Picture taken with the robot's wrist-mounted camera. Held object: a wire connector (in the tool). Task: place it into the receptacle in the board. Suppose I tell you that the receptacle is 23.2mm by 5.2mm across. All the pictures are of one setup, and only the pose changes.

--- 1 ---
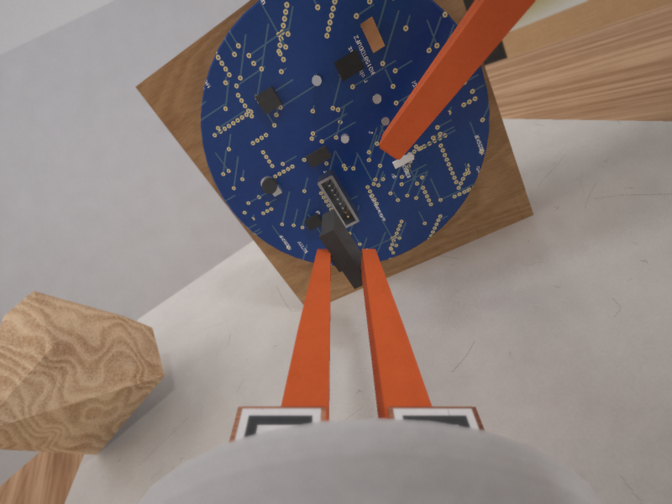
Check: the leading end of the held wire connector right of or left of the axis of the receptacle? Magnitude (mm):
right, 2.4 mm
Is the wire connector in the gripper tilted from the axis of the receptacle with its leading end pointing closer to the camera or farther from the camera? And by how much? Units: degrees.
farther, 1.4 deg
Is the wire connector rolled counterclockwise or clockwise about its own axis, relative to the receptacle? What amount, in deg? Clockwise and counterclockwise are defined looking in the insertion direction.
counterclockwise, 0.6 deg
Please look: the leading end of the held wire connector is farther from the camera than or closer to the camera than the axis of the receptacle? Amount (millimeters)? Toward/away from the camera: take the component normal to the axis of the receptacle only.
farther, 1.1 mm
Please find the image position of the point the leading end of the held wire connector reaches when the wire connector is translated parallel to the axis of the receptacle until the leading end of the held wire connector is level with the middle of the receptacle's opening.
[344, 205]

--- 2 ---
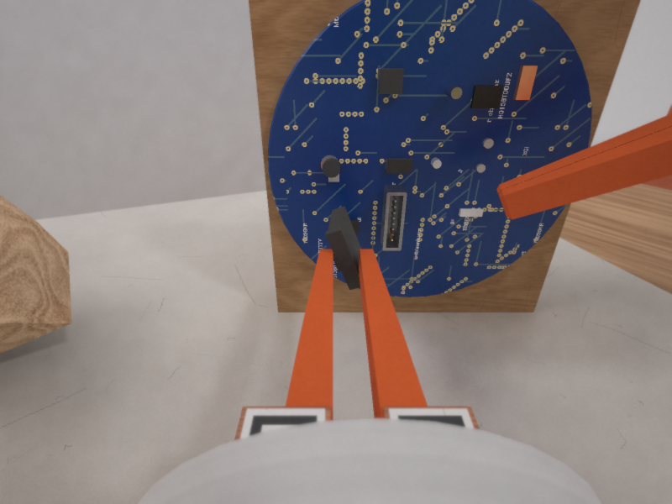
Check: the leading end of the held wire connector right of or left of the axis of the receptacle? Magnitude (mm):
left, 18.4 mm
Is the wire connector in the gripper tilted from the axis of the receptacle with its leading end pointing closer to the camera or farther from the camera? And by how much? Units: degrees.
closer, 2.2 deg
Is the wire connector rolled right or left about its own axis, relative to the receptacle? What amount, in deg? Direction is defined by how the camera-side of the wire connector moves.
left, 20.4 deg
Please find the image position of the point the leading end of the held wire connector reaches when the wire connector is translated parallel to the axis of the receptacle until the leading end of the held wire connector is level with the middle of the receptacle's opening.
[348, 225]

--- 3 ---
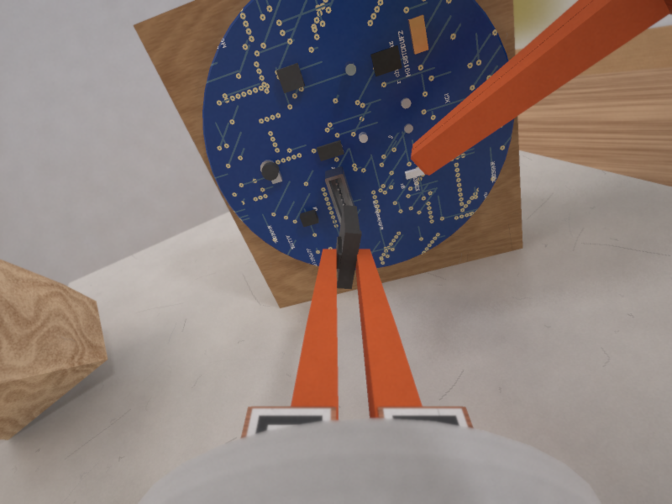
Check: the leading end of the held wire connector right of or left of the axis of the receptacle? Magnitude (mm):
right, 0.6 mm
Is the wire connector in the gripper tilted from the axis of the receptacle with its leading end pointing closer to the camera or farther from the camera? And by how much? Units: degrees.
closer, 4.2 deg
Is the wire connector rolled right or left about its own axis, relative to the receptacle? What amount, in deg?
right, 23.4 deg
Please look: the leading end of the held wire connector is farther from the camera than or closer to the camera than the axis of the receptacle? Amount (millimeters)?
farther, 2.9 mm
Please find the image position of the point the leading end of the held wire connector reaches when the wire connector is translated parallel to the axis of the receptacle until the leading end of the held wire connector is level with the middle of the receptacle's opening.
[344, 210]

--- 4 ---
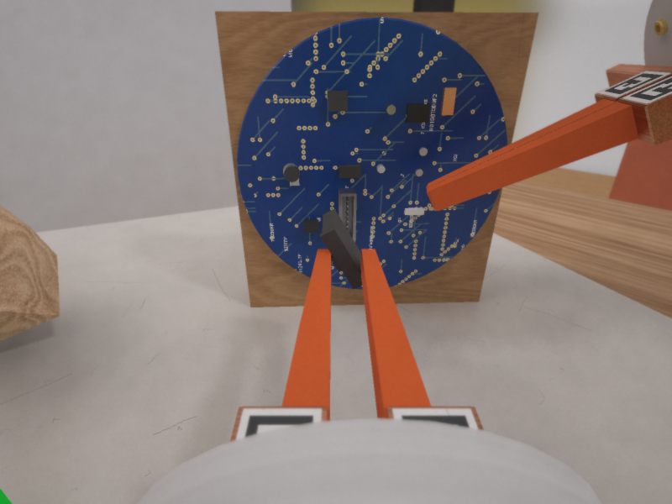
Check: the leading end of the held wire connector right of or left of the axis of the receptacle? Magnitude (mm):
left, 3.0 mm
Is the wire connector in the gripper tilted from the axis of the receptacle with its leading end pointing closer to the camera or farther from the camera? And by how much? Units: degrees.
closer, 3.0 deg
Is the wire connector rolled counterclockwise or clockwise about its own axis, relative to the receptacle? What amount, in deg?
counterclockwise, 29.0 deg
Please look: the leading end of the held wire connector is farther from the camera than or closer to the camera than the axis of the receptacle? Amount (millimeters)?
closer, 6.1 mm
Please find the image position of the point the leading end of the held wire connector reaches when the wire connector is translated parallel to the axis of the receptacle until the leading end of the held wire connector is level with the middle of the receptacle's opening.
[339, 209]

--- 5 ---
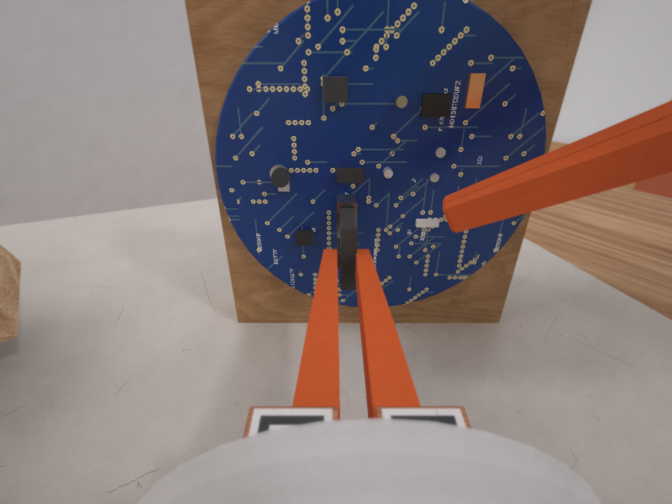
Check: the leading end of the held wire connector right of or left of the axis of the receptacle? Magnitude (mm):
0.0 mm
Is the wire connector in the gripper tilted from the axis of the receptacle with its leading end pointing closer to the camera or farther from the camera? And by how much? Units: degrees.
0.0 deg
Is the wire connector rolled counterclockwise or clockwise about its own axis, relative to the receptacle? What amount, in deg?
0.0 deg
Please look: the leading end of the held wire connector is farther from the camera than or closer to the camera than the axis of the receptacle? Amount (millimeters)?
0.0 mm
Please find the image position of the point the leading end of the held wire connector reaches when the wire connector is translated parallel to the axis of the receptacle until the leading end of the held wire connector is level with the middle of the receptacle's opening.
[346, 233]

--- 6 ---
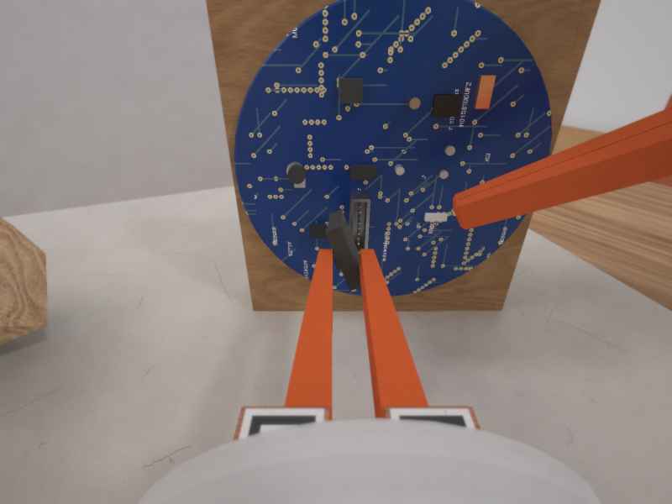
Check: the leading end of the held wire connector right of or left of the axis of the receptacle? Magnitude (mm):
left, 5.7 mm
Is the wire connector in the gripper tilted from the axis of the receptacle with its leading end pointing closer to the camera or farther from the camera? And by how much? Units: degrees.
farther, 7.1 deg
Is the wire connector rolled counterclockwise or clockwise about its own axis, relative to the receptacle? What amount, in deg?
counterclockwise, 21.0 deg
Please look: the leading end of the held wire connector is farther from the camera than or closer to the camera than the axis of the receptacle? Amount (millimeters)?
closer, 1.1 mm
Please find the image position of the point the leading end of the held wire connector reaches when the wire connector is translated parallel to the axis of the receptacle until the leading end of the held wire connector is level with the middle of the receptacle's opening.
[345, 226]

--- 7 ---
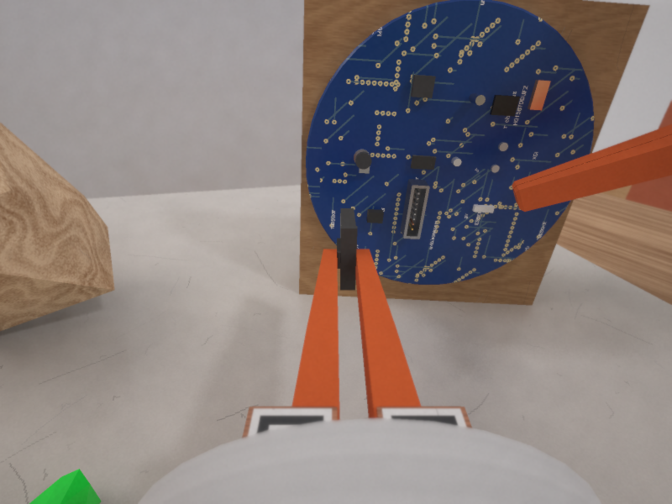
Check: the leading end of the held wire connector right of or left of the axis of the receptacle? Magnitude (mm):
left, 30.2 mm
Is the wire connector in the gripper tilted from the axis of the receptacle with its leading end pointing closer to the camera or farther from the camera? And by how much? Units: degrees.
0.0 deg
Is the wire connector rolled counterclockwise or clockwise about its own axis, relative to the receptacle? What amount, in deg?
counterclockwise, 3.4 deg
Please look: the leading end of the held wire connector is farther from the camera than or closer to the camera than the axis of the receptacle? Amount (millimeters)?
closer, 10.8 mm
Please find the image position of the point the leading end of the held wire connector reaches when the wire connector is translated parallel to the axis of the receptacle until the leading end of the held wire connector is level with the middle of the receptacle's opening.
[344, 211]

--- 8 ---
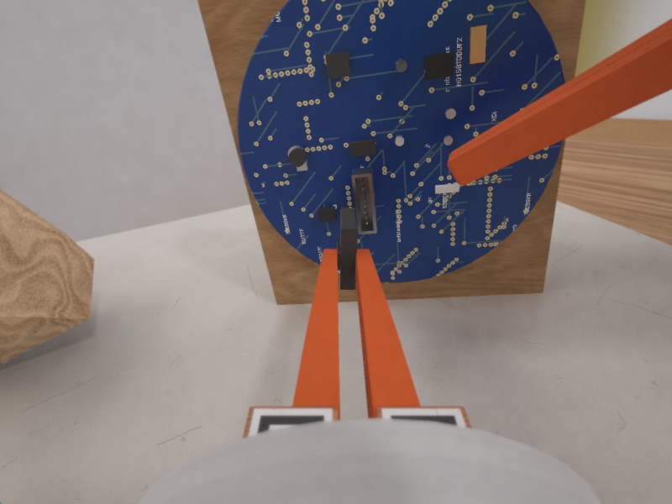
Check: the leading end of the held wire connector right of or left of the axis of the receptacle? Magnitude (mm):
left, 5.1 mm
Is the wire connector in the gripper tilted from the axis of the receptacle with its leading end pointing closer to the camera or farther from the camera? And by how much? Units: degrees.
closer, 0.2 deg
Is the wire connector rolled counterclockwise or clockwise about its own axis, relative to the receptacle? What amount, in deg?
clockwise, 8.2 deg
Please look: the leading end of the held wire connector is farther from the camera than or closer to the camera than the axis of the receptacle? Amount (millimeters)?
farther, 9.0 mm
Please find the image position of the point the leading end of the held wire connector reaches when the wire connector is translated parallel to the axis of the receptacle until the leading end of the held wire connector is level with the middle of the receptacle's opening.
[349, 223]
